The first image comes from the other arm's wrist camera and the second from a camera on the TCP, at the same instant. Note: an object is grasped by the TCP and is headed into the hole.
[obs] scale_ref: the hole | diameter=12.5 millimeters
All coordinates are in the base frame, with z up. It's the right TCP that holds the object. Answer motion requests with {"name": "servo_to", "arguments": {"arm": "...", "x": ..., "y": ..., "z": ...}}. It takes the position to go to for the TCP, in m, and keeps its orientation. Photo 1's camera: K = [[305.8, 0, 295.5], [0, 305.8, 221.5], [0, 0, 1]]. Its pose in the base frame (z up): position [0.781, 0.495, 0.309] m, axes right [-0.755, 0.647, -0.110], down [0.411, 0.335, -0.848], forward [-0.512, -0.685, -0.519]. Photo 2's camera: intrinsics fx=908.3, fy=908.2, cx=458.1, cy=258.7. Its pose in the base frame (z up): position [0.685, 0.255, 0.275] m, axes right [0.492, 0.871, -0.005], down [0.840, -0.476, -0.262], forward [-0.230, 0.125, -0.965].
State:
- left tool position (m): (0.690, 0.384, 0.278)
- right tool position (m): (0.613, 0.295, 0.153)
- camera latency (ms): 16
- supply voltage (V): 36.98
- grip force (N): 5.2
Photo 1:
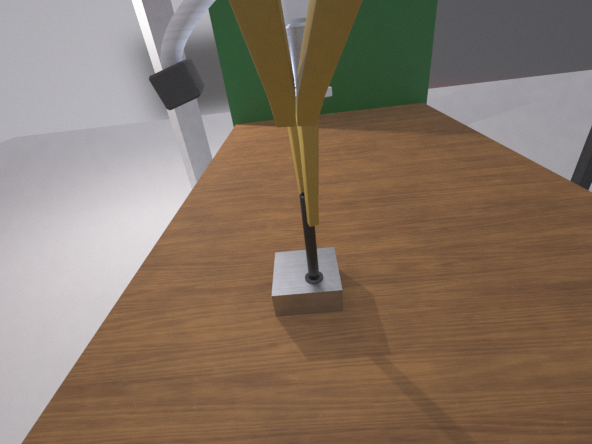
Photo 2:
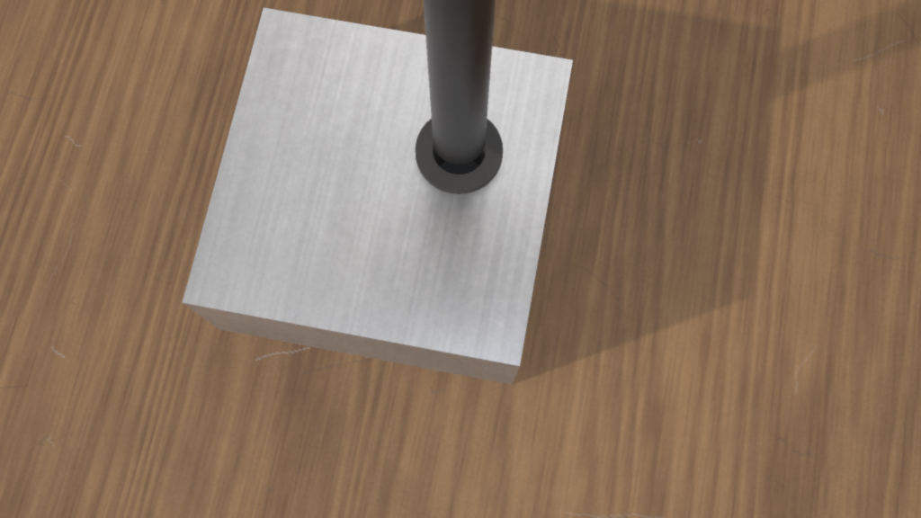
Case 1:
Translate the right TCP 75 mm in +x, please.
{"name": "servo_to", "arguments": {"arm": "right", "x": 0.688, "y": 0.295, "z": 0.153}}
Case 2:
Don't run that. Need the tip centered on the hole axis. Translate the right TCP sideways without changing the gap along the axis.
{"name": "servo_to", "arguments": {"arm": "right", "x": 0.613, "y": 0.295, "z": 0.153}}
